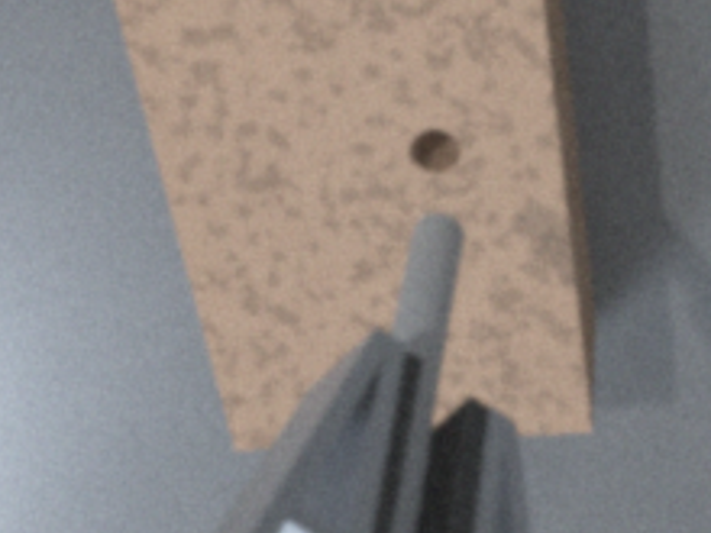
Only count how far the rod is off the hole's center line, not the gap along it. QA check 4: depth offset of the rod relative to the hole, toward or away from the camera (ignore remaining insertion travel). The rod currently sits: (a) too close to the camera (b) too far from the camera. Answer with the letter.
a
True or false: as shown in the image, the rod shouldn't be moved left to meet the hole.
False
